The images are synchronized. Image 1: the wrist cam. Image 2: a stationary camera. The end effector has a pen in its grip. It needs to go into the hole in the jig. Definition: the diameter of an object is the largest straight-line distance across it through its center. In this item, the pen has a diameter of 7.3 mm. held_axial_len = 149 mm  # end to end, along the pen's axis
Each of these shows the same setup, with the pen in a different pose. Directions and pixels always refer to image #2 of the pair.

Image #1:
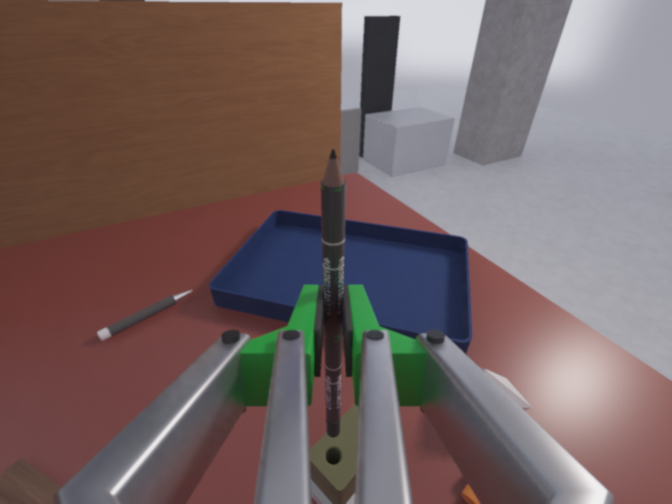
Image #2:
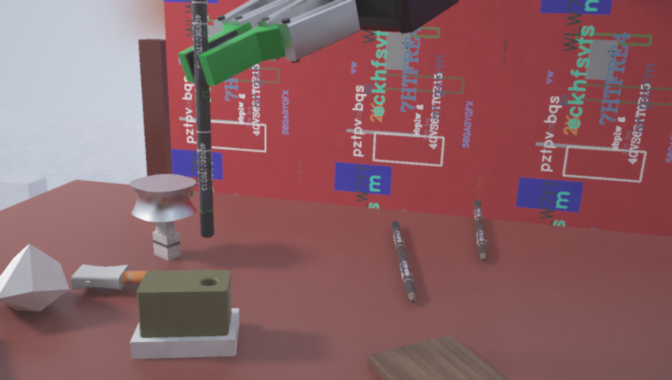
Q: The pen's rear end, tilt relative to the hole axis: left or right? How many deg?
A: 0°

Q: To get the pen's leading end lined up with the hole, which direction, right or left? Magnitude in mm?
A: 0 mm

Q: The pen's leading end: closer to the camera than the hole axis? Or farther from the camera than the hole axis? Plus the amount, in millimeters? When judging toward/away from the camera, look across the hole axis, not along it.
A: 0 mm

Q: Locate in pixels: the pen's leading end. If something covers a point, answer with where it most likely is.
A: x=207, y=236

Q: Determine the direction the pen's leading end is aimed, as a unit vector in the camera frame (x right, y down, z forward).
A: [-0.03, 0.96, 0.29]

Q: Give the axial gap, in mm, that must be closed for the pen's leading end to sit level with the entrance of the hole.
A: 27 mm

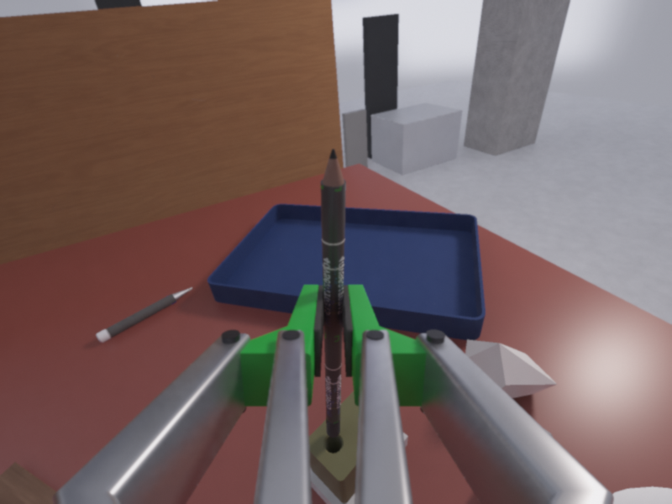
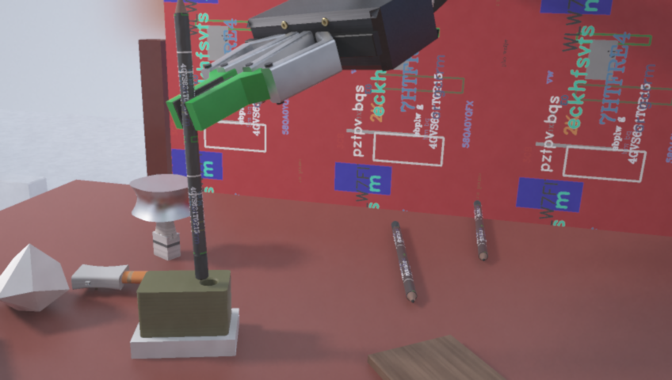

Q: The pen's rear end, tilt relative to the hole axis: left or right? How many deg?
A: 2° left

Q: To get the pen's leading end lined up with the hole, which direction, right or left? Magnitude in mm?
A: 4 mm right

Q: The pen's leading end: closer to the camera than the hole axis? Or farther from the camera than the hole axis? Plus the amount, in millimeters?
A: 2 mm closer

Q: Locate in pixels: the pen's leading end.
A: x=202, y=278

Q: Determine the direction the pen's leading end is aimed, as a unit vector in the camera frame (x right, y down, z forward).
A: [0.02, 0.98, 0.22]

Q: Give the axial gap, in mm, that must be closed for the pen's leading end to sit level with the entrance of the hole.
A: 3 mm
